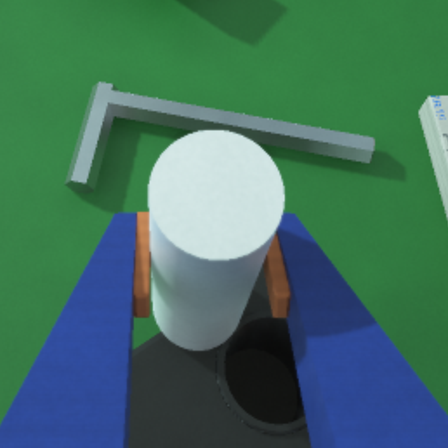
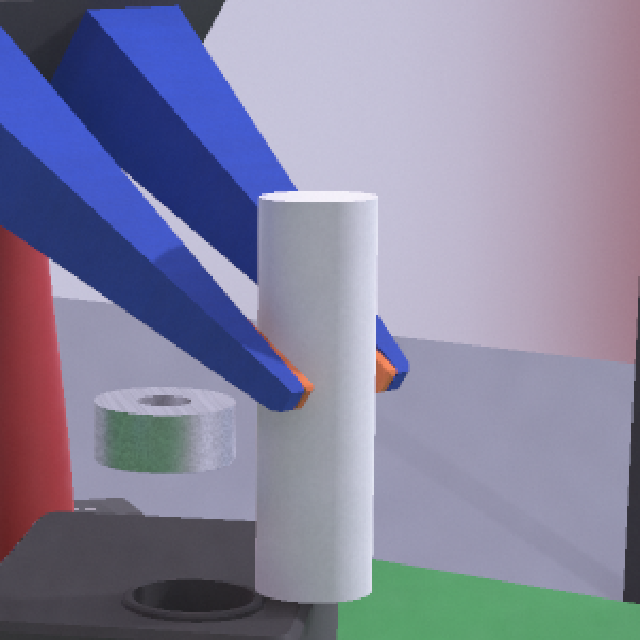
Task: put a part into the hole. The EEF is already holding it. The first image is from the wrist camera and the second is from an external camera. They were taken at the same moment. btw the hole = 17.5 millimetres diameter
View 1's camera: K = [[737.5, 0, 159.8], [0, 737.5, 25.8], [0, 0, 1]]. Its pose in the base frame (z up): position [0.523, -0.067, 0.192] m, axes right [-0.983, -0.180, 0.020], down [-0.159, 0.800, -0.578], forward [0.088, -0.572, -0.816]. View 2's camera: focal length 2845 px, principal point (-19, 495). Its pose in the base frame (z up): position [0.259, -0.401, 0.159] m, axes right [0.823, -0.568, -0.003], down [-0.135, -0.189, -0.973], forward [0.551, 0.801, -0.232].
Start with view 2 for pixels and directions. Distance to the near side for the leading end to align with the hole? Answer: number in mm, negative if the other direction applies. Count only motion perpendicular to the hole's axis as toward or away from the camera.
3
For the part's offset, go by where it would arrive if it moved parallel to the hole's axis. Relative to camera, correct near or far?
Near
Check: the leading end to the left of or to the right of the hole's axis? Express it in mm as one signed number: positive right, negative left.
17
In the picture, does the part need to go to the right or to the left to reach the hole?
It needs to go to the left.
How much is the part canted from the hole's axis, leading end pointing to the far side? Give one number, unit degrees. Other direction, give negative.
-2.0
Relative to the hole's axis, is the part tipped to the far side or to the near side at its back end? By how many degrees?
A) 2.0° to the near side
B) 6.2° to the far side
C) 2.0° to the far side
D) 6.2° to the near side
C
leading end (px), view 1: (197, 302)
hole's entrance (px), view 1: (273, 368)
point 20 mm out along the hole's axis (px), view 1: (292, 343)
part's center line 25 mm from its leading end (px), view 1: (203, 264)
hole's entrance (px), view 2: (193, 595)
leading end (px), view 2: (313, 589)
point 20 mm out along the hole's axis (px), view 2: (195, 458)
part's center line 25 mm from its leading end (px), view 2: (315, 416)
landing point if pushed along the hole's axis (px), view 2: (313, 592)
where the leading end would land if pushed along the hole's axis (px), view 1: (197, 303)
